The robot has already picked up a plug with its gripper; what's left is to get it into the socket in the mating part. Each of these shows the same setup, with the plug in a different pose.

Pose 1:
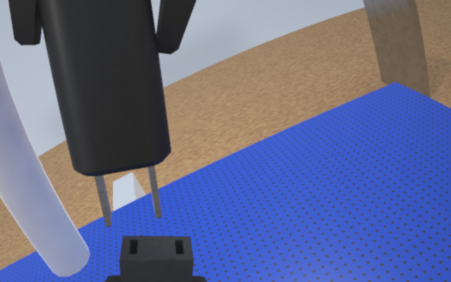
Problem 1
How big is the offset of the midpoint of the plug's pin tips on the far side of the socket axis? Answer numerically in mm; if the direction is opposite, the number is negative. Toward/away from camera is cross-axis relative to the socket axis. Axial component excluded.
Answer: -1.9

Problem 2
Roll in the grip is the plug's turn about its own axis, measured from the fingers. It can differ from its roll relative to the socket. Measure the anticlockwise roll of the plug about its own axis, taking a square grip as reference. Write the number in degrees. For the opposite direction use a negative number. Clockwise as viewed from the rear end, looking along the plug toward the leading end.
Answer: 0

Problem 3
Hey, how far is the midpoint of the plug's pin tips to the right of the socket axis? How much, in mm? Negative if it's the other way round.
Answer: -6.1

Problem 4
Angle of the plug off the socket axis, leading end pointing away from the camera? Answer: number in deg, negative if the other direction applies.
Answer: -1

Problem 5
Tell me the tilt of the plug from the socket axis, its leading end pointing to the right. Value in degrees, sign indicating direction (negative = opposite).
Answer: 8

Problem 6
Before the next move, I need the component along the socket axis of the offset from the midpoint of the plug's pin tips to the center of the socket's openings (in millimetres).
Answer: 10.5 mm

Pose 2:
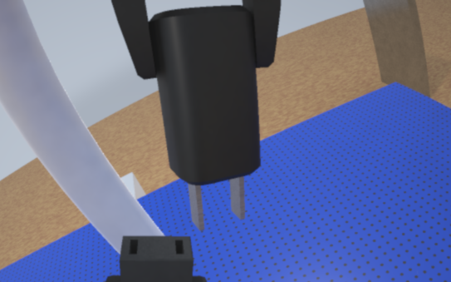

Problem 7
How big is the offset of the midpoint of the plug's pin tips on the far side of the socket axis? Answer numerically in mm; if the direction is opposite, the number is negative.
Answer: 9.2

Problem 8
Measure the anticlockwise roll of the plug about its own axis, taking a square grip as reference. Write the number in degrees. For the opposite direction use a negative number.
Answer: 15

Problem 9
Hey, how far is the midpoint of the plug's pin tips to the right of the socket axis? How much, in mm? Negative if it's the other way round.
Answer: 17.1

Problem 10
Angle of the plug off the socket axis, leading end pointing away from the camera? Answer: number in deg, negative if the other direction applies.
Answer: 0

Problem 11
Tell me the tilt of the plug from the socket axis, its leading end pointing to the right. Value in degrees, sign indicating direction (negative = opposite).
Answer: 9

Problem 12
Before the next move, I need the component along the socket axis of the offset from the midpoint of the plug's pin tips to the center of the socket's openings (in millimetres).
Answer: 4.2 mm

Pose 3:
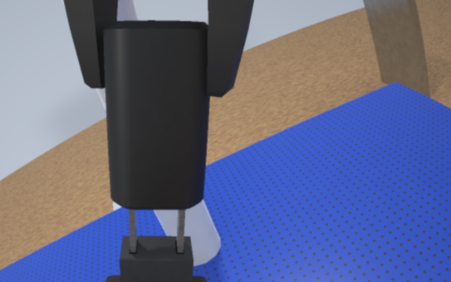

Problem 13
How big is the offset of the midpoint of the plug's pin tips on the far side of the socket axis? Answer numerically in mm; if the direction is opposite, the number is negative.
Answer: -0.2

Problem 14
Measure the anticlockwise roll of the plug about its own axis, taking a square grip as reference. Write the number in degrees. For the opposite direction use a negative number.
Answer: 21

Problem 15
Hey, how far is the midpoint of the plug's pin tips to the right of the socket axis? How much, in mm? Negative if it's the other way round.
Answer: 0.0

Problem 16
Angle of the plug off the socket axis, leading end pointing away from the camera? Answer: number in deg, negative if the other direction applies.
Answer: 0

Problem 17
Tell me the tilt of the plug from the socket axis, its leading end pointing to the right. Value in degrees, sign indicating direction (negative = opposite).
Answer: 0

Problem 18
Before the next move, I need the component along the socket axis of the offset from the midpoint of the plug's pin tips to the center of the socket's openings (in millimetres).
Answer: 0.2 mm

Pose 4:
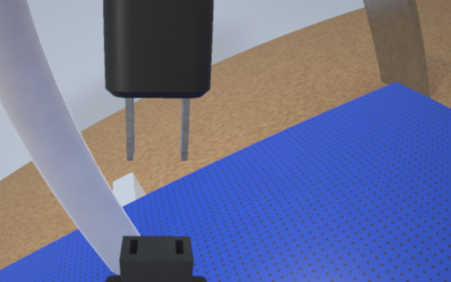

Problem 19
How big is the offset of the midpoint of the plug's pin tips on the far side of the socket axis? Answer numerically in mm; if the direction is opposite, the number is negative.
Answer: 0.0

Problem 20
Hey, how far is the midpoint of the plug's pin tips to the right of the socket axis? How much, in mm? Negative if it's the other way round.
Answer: 0.0

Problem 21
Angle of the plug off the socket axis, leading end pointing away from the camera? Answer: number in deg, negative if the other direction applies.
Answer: 0

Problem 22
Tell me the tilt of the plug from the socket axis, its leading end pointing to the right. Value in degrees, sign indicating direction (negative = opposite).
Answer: 0

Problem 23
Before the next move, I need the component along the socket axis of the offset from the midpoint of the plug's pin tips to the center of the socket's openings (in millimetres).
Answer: 26.3 mm

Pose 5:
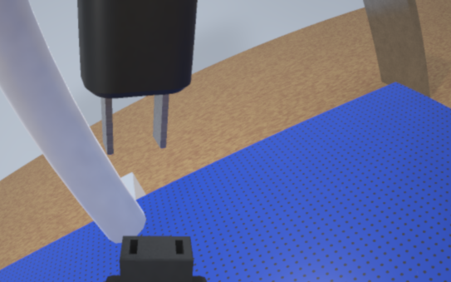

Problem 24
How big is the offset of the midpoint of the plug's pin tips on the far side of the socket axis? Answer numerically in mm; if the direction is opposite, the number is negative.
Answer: 1.3

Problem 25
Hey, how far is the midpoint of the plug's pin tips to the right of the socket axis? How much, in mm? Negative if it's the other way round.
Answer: -5.6

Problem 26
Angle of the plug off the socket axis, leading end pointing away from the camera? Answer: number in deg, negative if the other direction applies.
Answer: 10

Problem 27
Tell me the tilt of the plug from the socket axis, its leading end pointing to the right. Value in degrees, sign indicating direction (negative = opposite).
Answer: -1

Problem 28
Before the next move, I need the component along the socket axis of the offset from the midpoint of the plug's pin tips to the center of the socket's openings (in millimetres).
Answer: 28.6 mm

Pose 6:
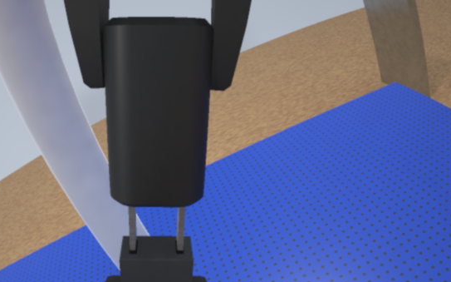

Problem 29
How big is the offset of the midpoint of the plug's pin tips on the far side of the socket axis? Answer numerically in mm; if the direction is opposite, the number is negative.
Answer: -0.2

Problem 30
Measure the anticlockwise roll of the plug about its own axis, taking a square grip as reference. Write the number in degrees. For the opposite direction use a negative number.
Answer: 4

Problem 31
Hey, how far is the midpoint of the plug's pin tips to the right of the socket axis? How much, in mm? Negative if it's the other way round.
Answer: 0.0

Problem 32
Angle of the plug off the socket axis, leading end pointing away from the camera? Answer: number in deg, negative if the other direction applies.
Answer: 0

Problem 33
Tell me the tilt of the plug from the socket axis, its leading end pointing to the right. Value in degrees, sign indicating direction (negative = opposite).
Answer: 0

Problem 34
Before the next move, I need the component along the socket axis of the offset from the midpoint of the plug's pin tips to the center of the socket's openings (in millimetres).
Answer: 0.9 mm

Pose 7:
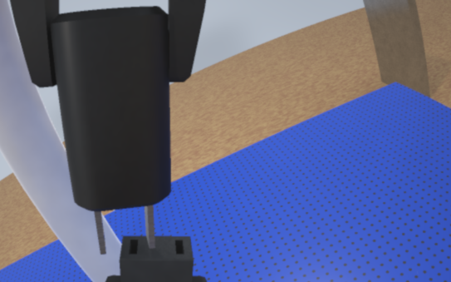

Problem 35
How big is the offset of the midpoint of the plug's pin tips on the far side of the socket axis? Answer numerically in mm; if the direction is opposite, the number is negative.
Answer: -3.1

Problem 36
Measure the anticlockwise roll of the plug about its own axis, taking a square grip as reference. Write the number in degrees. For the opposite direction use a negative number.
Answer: 9

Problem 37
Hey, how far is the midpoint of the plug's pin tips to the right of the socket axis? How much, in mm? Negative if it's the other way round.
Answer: -8.0

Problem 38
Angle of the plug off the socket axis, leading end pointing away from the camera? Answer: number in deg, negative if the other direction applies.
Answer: 2

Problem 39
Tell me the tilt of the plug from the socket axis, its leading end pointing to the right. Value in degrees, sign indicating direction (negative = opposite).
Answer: 2

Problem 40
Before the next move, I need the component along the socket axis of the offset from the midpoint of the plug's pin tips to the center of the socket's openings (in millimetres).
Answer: 2.8 mm

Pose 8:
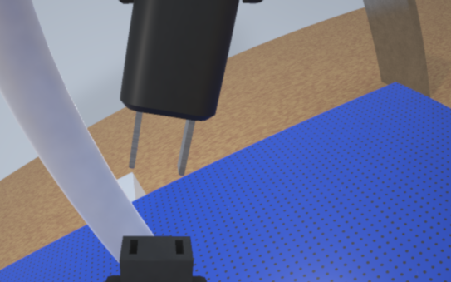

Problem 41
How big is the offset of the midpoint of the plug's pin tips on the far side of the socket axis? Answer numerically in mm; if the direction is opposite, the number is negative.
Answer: 5.3

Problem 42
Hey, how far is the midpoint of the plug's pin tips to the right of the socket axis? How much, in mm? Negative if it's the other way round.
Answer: -0.2

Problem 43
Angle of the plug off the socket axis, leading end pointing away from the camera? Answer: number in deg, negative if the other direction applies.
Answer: 0

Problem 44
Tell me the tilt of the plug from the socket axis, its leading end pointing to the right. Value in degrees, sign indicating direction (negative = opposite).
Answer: -9

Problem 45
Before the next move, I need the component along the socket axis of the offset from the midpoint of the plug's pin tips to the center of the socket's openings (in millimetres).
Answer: 21.2 mm
